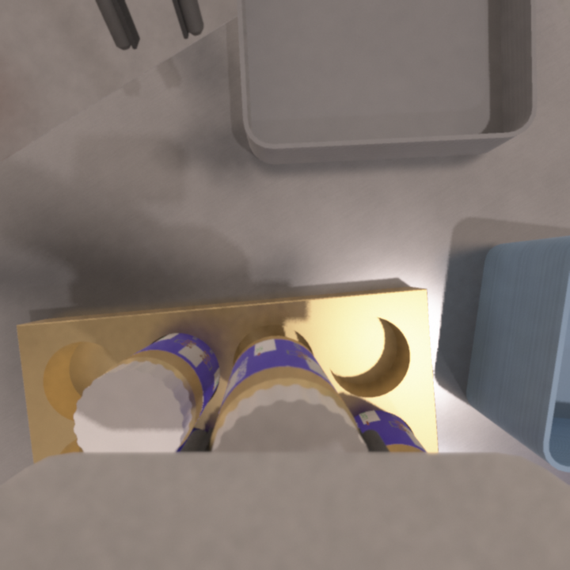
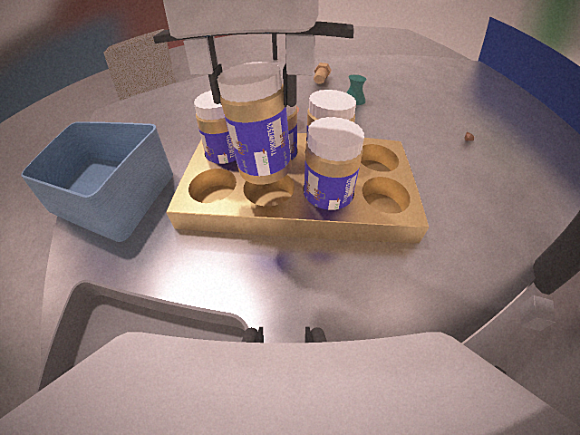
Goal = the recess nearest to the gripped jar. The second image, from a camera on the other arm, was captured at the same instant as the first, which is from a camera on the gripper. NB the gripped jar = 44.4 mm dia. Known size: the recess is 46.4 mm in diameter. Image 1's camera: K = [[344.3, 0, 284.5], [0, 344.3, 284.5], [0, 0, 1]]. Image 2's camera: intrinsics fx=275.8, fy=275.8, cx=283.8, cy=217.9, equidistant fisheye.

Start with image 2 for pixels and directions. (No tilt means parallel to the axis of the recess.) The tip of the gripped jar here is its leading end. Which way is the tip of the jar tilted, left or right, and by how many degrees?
Right, 4 degrees
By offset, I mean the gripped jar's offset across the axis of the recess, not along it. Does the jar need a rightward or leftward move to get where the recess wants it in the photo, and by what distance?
Rightward, 1.4 mm
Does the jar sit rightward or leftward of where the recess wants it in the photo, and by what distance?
Leftward, 1.4 mm
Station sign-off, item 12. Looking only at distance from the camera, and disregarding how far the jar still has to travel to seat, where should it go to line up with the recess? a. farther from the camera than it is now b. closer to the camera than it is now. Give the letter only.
b
